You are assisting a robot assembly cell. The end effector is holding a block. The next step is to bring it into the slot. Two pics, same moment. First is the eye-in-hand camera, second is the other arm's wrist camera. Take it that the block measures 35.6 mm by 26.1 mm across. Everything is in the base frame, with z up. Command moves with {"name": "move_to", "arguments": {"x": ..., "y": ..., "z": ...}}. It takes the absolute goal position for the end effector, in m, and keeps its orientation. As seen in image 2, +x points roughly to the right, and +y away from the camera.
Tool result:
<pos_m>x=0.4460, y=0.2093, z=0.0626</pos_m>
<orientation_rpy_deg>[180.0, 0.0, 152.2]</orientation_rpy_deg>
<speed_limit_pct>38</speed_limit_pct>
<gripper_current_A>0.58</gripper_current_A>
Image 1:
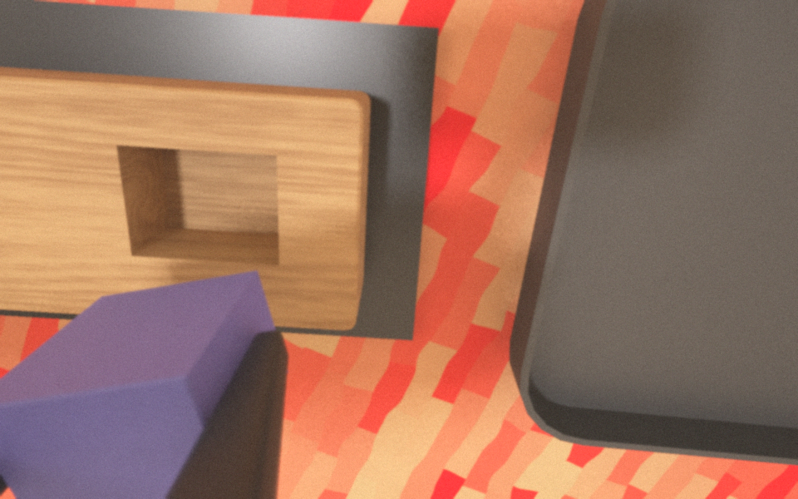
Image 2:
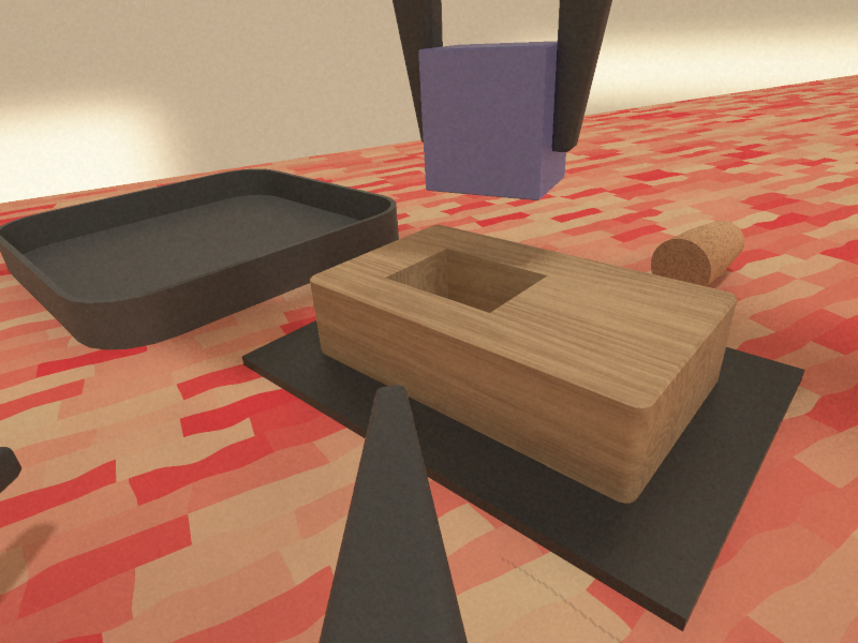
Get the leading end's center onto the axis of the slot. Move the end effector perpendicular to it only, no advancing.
{"name": "move_to", "arguments": {"x": 0.4347, "y": 0.1884, "z": 0.0626}}

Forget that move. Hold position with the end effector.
{"name": "move_to", "arguments": {"x": 0.4460, "y": 0.2093, "z": 0.0626}}

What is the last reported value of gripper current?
0.58 A
